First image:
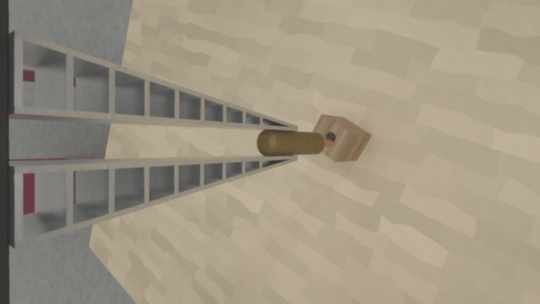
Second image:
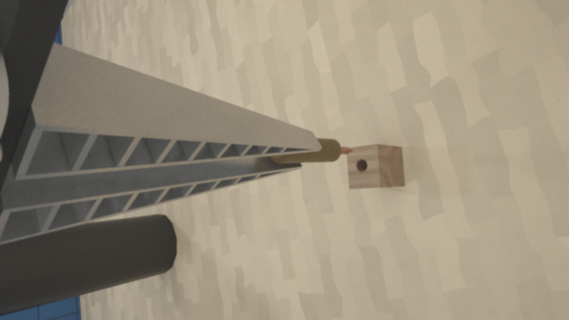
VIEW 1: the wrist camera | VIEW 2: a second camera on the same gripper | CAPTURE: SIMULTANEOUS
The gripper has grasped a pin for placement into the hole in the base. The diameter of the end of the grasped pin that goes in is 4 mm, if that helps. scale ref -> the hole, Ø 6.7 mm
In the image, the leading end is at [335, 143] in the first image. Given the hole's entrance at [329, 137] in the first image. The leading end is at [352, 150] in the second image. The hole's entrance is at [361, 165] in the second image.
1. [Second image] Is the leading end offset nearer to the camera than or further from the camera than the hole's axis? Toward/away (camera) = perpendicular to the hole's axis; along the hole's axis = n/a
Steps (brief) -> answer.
The second image: leading end at [352, 150], hole at [361, 165]
The first image: leading end at [335, 143], hole at [329, 137]
Let g be the gap along the axis, d the offset away from the second image's camera, and s the offset downward in the second image
s ≈ -8.0 mm
In the second image it looks 5.0 mm out along the axis: 0.52 g + 0.85 d + 0.03 s = 5.0
In the first image it looks -3.3 mm out along the axis: 0.49 g - 0.54 d + 0.69 s = -3.3
Solving: g = 6.8 mm, d = 2.0 mm
=> Further
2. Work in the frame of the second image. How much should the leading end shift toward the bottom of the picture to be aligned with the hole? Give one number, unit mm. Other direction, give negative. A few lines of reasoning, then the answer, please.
Leading end at [352, 150], hole at [361, 165]
Gap along the axis ≈ 6.8 mm
Pushed straight in, it lands at [359, 151]
Its miss has a component of 14.3 px toward the top of the picture
Scale that way ≈ 1.78 px/mm
Offset = 14.3 / 1.78 = 8.0 mm
=> 8.0
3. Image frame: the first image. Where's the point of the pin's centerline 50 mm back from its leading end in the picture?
[280, 143]
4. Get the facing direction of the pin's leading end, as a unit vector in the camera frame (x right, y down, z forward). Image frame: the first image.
[0.66, -0.01, 0.75]
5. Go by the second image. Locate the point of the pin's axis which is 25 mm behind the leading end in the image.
[326, 150]
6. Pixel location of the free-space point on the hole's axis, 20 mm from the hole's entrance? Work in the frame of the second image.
[341, 165]
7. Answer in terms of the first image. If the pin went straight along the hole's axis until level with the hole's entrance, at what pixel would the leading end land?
[341, 143]
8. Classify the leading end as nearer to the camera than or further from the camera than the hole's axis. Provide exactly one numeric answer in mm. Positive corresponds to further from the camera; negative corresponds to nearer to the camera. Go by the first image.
-7.5
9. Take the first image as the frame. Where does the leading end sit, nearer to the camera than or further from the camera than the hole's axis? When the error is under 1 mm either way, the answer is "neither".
Nearer
